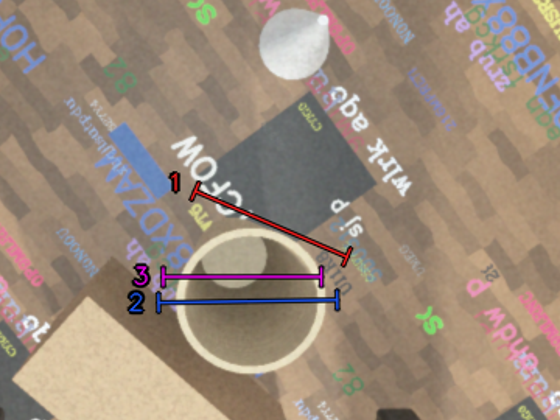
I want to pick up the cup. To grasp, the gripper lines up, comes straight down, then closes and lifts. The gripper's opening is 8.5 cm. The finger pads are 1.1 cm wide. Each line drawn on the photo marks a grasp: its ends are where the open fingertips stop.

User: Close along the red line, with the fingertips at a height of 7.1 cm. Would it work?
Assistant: No.
